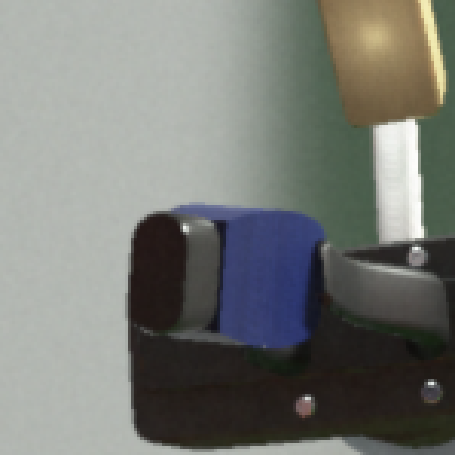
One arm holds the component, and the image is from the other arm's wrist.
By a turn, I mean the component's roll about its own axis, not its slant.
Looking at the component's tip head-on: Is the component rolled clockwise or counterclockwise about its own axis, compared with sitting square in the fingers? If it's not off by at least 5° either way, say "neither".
Clockwise
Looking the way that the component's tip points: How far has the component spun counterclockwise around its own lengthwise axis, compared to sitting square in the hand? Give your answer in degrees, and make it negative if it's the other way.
12
